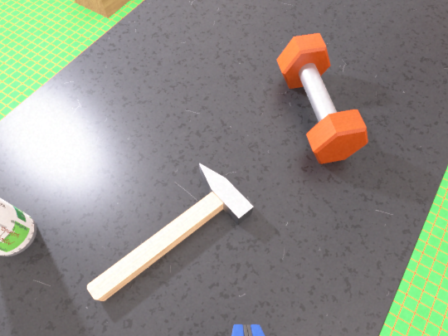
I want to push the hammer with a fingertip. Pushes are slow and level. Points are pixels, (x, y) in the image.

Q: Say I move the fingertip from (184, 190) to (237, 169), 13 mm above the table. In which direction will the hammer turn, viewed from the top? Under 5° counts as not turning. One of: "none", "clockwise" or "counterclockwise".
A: clockwise
